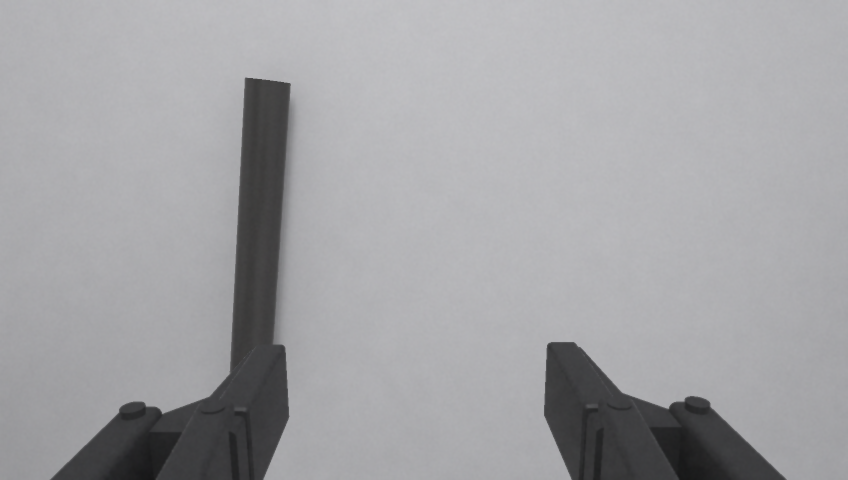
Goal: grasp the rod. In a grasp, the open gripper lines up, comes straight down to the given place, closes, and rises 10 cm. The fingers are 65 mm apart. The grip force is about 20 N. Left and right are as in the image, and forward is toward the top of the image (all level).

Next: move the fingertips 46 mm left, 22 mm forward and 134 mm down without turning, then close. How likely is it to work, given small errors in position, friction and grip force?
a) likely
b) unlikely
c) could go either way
b

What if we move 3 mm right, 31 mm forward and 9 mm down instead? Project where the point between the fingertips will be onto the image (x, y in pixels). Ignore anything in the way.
[427, 254]

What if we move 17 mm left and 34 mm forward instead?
[345, 250]

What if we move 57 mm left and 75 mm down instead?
[264, 293]

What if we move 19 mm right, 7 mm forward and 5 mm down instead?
[490, 344]

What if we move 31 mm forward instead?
[416, 261]

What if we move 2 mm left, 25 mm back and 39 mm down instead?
[411, 398]

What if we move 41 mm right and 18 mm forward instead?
[582, 310]
